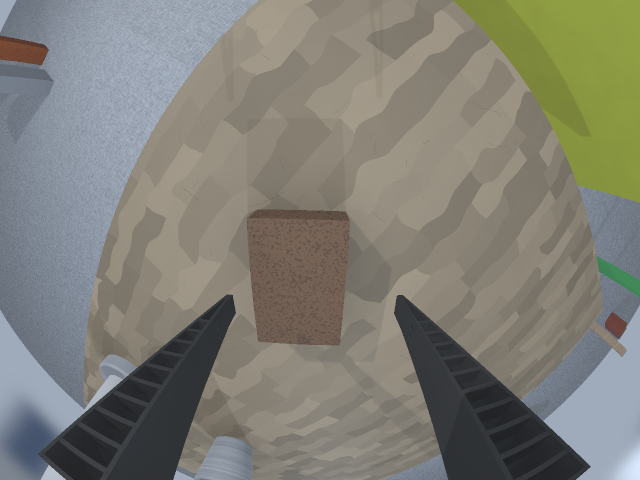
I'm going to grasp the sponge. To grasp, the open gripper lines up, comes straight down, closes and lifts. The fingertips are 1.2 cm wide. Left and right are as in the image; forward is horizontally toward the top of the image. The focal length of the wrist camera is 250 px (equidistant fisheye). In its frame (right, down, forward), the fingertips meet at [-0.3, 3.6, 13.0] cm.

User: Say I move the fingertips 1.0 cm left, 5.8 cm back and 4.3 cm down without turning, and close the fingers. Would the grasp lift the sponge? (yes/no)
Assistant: no

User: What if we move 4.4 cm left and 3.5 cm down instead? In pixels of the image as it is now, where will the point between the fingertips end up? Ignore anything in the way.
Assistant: [250, 276]

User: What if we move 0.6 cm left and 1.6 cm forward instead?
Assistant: [301, 279]

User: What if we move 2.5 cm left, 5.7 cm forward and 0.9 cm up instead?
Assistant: [253, 203]

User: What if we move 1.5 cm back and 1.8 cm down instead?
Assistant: [315, 310]
